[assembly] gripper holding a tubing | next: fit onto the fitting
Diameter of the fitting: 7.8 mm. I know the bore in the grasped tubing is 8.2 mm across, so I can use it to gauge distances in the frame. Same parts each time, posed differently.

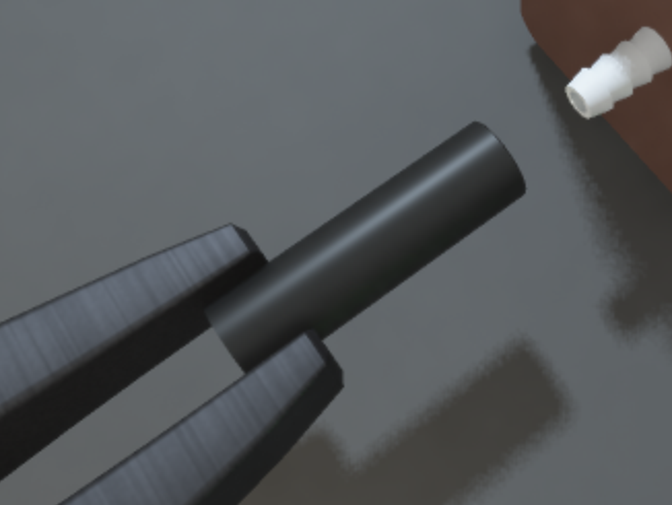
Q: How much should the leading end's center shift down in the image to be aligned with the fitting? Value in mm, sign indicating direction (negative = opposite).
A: 0

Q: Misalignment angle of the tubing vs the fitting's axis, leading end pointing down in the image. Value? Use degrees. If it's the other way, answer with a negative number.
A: 0

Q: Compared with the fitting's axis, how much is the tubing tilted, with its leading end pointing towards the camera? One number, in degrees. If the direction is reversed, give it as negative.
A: 0

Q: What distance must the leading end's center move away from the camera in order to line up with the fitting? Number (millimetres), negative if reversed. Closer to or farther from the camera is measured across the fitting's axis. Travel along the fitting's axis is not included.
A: 0

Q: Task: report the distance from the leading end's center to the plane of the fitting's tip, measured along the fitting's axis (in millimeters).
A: 15

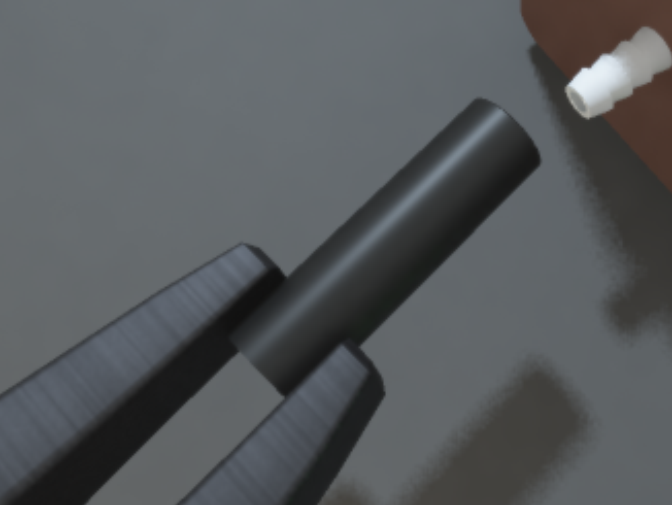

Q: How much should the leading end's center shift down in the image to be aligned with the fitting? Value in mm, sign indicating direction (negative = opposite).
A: 2

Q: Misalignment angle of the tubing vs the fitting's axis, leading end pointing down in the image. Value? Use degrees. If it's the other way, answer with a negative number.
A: -9

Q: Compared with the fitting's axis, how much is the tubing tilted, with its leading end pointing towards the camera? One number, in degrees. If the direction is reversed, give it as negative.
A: -3

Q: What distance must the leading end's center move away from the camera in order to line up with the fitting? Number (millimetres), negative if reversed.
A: 7

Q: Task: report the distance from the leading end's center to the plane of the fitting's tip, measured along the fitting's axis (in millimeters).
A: 14

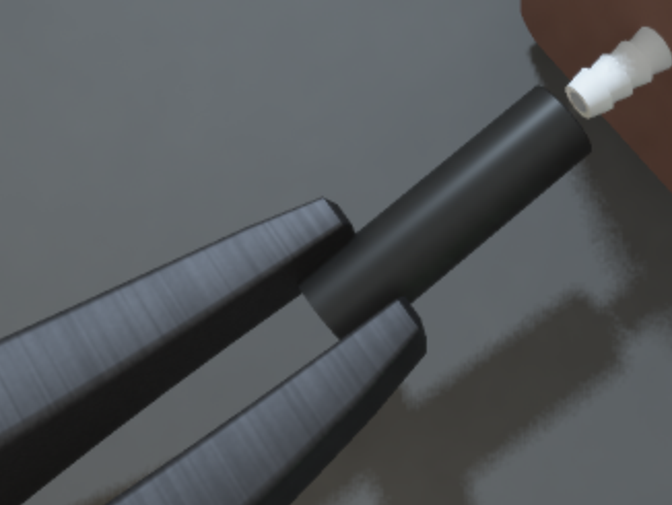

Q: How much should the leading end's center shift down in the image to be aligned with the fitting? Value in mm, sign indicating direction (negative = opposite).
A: -1

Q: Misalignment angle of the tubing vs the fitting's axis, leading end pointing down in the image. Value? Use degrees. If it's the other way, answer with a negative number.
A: -4

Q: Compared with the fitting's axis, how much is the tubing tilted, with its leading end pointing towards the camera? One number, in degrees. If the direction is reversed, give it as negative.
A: 6

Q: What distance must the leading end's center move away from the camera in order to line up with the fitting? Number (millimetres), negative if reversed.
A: -2

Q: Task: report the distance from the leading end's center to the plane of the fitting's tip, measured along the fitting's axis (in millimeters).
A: 3

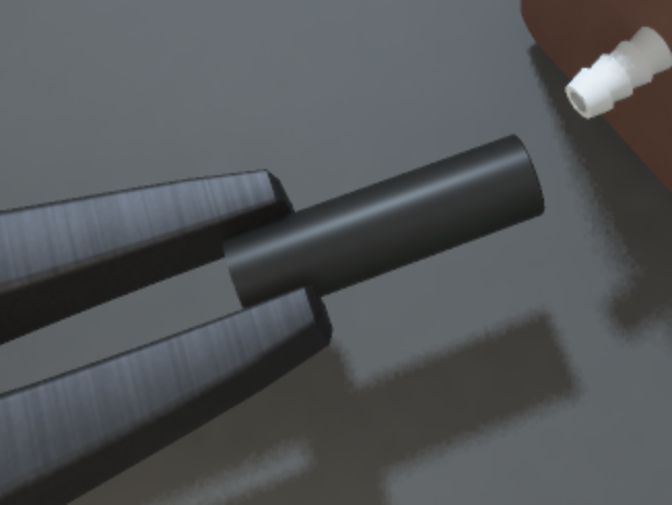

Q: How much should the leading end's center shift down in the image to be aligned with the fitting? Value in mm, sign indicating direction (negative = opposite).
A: -5

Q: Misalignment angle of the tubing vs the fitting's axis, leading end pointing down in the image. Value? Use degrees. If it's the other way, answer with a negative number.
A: 15

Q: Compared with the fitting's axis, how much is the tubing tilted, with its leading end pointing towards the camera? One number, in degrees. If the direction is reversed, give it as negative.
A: 4

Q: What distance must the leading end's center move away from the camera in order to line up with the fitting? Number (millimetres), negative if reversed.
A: -6

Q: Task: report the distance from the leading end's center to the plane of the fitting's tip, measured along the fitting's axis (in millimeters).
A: 12

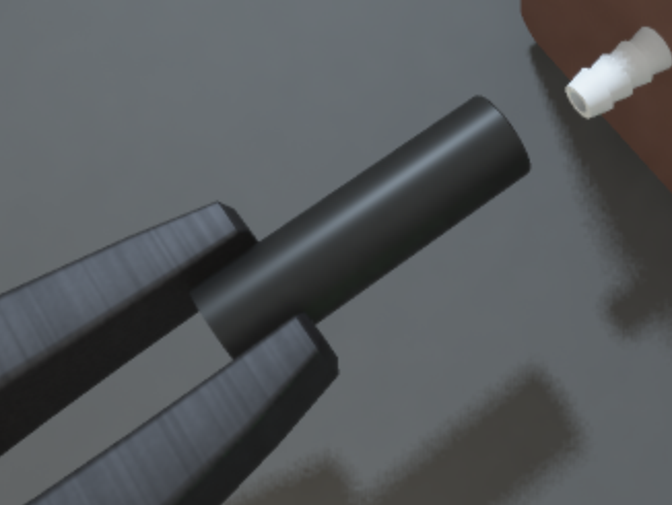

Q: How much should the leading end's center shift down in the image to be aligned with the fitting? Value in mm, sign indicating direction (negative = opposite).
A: 3

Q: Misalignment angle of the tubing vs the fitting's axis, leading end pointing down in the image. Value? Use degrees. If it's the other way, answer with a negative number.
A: 0

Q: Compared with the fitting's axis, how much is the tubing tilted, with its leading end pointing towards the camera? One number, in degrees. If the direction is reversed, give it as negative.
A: 0

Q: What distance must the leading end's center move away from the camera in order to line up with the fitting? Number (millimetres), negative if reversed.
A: 8

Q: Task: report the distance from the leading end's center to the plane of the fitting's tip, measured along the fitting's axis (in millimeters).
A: 15

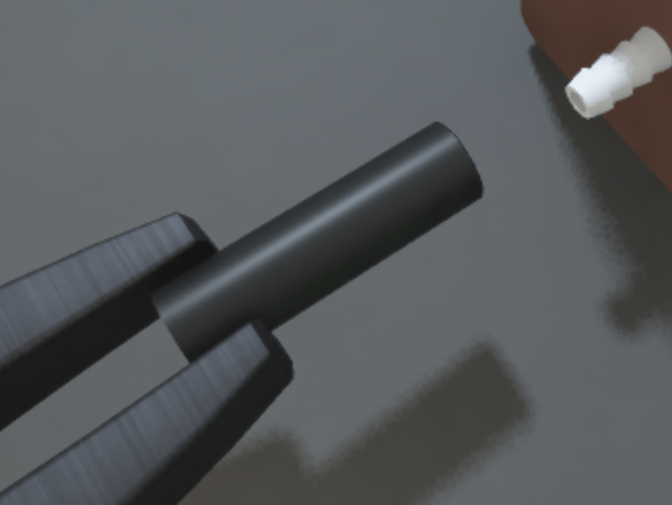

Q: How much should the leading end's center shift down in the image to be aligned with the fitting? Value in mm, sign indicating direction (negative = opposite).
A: 3

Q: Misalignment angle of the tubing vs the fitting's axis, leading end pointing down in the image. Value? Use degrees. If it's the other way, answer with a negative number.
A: 3

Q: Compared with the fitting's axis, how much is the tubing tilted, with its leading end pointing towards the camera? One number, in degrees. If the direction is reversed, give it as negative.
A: -3

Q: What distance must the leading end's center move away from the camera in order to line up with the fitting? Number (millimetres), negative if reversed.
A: -1

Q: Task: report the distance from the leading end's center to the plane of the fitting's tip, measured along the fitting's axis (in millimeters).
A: 20

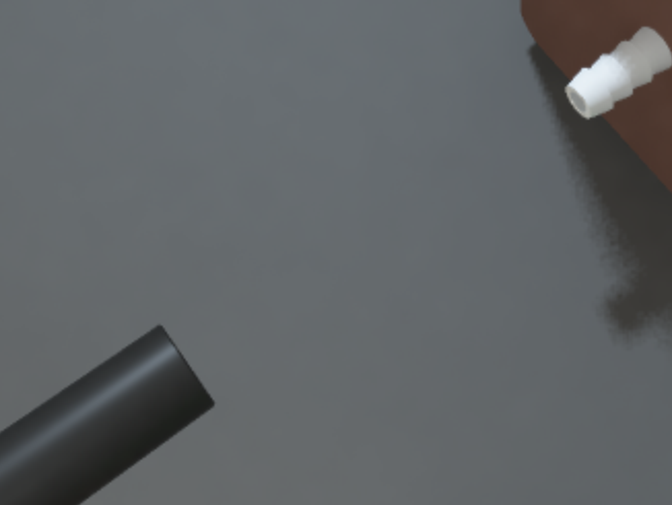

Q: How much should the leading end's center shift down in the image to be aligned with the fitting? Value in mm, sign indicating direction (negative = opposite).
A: 1

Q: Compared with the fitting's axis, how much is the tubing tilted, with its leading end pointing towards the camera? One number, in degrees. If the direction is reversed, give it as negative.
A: -7

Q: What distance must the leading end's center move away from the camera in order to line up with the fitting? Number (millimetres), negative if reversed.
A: 1

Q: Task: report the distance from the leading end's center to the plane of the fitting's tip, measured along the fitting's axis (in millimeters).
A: 68

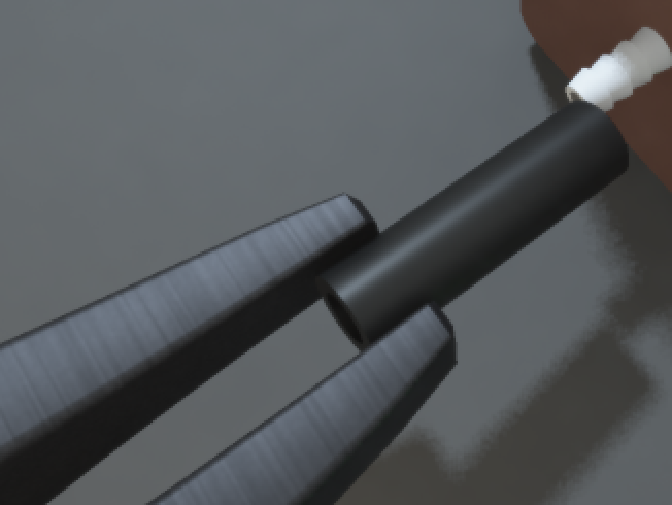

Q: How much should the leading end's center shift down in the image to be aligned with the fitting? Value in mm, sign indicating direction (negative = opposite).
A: -6

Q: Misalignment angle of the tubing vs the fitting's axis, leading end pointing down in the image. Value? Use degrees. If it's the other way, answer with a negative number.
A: 0

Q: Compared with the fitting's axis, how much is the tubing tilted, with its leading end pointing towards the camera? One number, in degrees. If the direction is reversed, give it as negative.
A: -9

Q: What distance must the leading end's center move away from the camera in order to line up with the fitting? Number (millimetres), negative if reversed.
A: 2

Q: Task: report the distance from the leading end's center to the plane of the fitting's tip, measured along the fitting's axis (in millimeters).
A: 1
